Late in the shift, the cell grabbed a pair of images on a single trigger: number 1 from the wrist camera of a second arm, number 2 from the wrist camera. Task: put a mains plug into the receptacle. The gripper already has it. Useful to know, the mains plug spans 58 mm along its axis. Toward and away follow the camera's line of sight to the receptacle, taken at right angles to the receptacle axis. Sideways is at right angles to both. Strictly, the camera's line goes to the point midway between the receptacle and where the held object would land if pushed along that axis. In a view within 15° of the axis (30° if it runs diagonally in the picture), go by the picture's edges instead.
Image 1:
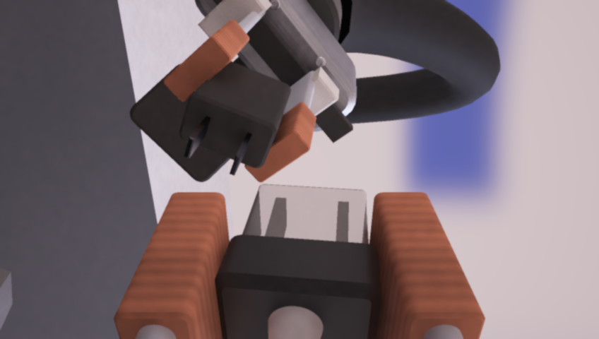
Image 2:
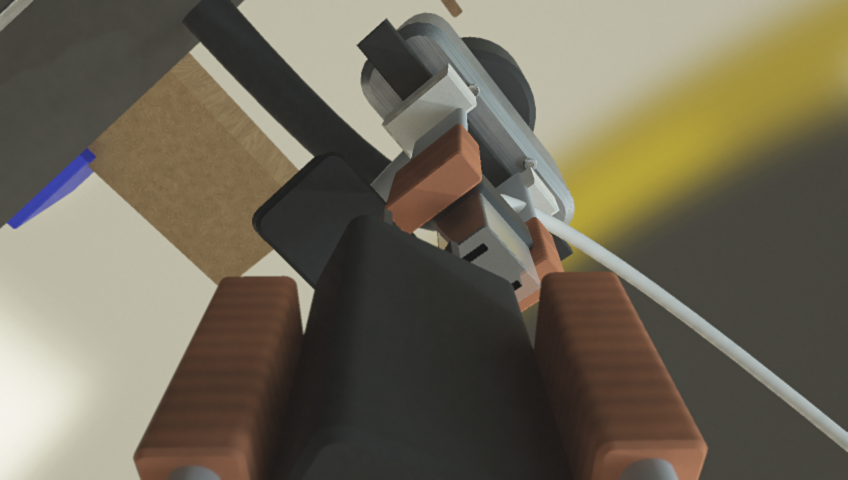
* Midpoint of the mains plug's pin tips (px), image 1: (212, 157)
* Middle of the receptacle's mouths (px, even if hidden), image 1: (311, 213)
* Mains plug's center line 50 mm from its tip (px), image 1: (248, 97)
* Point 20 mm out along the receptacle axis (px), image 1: (318, 166)
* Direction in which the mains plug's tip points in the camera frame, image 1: [-0.09, 0.46, -0.88]
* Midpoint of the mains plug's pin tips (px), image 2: (413, 239)
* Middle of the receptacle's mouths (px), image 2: (490, 273)
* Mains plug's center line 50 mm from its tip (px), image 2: (423, 466)
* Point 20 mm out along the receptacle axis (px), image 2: (502, 328)
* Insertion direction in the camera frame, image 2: [-0.02, -0.49, 0.87]
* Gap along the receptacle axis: 23.4 mm
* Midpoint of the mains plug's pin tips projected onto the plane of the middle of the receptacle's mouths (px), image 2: (412, 183)
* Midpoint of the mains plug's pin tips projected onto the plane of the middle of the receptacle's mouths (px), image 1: (180, 208)
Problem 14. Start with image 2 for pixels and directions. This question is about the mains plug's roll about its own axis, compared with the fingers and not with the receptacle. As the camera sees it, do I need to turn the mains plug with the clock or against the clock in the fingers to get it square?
against
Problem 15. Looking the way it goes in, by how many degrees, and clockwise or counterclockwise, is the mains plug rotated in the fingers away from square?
It's rotated 29° clockwise away from square.
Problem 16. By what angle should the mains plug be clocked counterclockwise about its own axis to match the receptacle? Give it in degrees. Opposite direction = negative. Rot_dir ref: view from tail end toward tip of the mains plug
-21
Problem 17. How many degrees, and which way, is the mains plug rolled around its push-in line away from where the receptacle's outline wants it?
21° counterclockwise.
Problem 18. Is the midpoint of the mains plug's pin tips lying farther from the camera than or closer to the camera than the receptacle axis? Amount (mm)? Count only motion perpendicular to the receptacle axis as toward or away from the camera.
Closer, 24.3 mm
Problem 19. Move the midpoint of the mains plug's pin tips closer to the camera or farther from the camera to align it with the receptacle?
Farther
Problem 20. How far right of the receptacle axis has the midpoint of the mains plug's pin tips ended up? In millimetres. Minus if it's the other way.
-14.3
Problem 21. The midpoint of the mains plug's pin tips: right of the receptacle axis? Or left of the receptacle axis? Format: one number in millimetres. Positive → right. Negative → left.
-14.3
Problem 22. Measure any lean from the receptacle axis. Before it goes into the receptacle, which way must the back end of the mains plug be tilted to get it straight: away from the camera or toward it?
The back end must be tilted 2° away from the camera.
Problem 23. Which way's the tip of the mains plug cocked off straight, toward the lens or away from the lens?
Away
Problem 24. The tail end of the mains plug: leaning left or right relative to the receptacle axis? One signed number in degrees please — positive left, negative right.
-1
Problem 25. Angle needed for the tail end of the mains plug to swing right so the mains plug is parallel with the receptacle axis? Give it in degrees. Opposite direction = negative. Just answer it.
-1
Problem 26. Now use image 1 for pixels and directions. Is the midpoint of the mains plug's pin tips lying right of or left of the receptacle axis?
Left
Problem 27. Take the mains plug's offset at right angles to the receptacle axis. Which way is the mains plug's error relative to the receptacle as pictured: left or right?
Left
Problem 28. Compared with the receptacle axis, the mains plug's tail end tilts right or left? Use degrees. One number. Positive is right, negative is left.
0
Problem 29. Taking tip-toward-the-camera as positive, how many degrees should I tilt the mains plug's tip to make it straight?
-3 degrees
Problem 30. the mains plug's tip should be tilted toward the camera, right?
no
